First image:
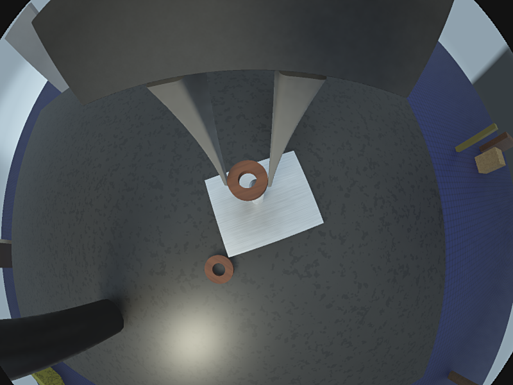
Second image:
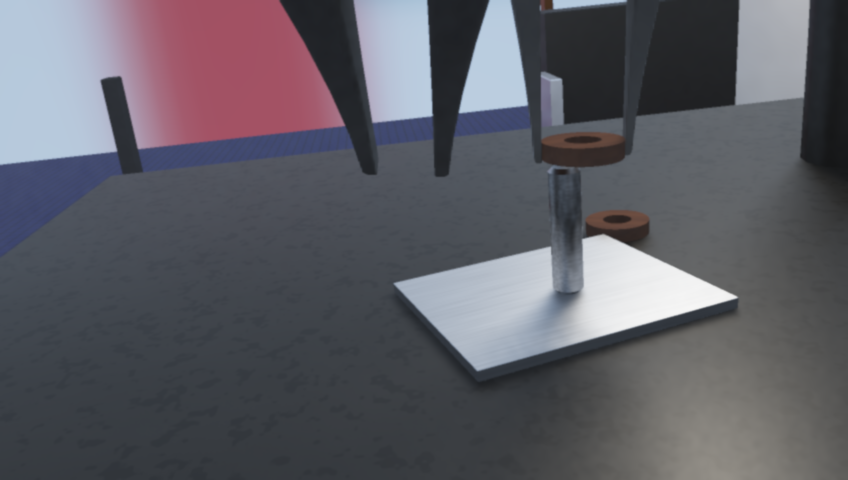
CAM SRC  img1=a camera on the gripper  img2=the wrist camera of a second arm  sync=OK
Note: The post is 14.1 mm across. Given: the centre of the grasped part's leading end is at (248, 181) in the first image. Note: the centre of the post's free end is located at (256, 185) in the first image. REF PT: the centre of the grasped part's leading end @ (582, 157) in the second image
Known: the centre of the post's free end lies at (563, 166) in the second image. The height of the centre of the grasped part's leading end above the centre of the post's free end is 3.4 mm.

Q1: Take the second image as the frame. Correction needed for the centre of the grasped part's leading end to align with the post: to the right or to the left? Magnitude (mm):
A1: 8.0 mm left

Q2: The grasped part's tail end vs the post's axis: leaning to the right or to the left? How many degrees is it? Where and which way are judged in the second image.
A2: 1.8° right

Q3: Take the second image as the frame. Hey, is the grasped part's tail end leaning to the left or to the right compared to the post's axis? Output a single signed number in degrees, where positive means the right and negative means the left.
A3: 1.8

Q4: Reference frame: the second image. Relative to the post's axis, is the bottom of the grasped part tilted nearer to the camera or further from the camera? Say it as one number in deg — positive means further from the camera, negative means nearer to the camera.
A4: -0.9
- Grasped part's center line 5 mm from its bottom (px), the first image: (247, 180)
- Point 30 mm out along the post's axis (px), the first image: (256, 174)
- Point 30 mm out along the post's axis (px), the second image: (561, 96)
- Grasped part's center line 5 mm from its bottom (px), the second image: (582, 146)
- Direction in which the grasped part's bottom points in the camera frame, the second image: [0.06, 0.95, 0.32]
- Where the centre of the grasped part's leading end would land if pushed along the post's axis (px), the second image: (582, 165)
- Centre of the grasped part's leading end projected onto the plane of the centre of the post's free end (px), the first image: (248, 182)
